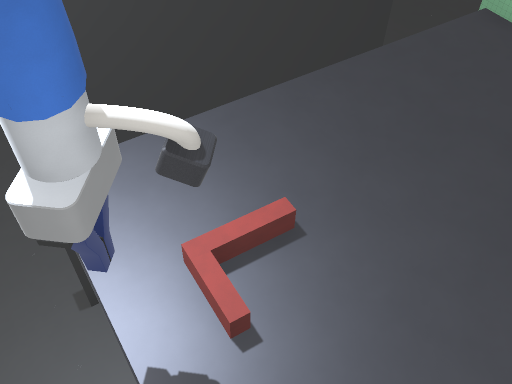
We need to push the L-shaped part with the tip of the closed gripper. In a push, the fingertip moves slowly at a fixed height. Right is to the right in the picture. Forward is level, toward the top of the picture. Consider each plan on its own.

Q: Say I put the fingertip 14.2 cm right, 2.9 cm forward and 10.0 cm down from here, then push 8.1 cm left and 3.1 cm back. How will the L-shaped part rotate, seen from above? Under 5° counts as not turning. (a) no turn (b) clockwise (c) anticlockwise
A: b

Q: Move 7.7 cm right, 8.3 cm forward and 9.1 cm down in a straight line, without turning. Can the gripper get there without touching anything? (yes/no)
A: no

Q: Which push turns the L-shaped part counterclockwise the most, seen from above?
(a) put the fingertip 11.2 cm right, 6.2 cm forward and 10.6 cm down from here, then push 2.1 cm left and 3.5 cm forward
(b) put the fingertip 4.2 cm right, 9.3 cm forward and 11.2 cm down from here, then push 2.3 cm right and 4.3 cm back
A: (b)
